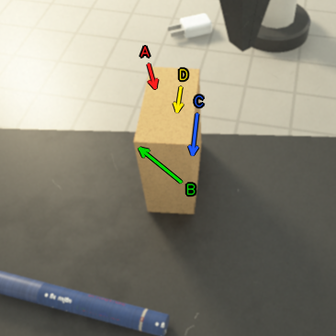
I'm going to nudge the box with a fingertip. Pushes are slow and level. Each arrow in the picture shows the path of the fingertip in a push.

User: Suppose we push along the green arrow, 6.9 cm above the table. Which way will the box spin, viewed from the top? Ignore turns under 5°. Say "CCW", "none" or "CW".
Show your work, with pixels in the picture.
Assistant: The push goes from (180, 181) to (140, 148).
In the picture, it goes mostly left.
The center of mass is at (172, 142). Projected to the push's height, it's at (171, 124).
The push's line passes below the center of mass.
Pushing left, below the center of mass, turns it clockwise.
Answer: CW
